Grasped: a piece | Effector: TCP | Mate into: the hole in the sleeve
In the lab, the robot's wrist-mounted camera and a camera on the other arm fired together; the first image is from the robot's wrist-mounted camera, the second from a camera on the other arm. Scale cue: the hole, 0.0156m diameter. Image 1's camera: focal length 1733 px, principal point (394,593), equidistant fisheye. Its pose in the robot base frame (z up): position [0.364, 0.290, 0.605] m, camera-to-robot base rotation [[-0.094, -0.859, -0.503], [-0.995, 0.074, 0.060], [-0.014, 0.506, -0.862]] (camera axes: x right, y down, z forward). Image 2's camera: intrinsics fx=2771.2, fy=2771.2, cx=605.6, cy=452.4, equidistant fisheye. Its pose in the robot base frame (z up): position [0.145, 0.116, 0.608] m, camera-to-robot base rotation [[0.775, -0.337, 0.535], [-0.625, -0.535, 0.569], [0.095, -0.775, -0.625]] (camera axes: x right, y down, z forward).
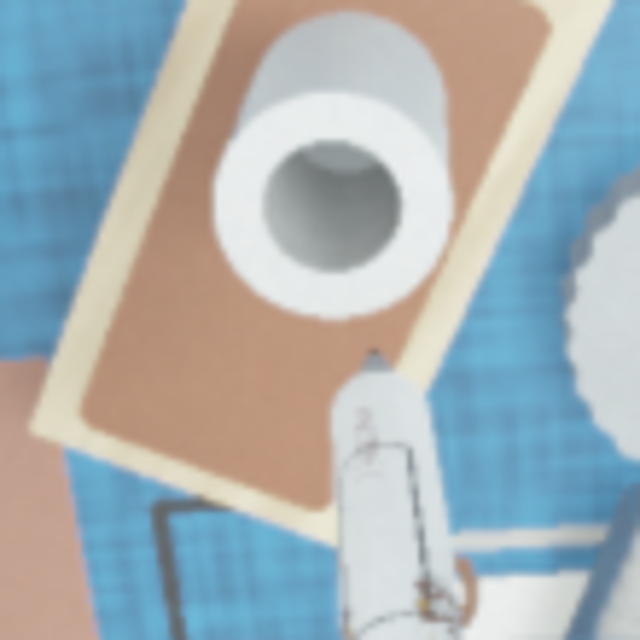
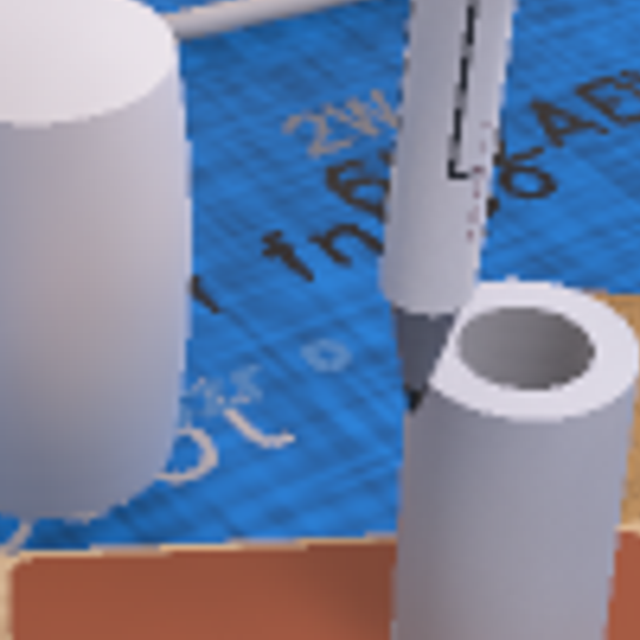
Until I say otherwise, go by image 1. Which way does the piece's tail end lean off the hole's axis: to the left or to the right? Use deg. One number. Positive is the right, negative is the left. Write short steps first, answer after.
Leading end at (373,352)
50 mm back along its center line: (395,566)
If it were straight, that would be at (359,570)
The difference has a component of 35.5 px to the right
At about 11.38 px/mm, that's 35.5 / 11.38 = 3.1 mm
Its tail end leans asin(3.1 / 50) = 4° that way, so its leading end points to the left
Answer: 4
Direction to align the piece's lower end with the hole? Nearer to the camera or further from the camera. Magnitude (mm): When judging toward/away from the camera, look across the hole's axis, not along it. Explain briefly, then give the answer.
Image 1: leading end at (373,352), hole at (332,207)
Image 2: leading end at (412,411), hole at (525,347)
Let g be the gap along the axis, d the offset away from image 1's camera, and s the offset to the right in image 1
s ≈ 6.3 mm
In image 1 it looks 15.6 mm out along the axis: 0.31 g + 0.95 d - 0.05 s = 15.6
In image 2 it looks -8.0 mm out along the axis: 0.8 g - 0.29 d - 0.52 s = -8.0
Solving: g = 0.2 mm, d = 16.7 mm
Answer: nearer, 16.7 mm
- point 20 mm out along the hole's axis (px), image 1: (322,268)
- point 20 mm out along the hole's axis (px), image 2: (539,199)
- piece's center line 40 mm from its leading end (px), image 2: (449,108)
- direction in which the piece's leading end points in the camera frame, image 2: [-0.14, 0.74, 0.66]
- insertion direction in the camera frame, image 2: [-0.09, 0.77, 0.63]
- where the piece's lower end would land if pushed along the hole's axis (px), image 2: (412,412)
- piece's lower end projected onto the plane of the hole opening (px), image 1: (373,351)
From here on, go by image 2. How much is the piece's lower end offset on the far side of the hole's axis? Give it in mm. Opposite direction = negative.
-13.4
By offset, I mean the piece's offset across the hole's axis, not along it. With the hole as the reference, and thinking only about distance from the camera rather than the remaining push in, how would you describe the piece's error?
Closer to the camera than the target
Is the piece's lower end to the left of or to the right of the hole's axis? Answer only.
left
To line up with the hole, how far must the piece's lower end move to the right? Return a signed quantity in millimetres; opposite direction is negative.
11.8
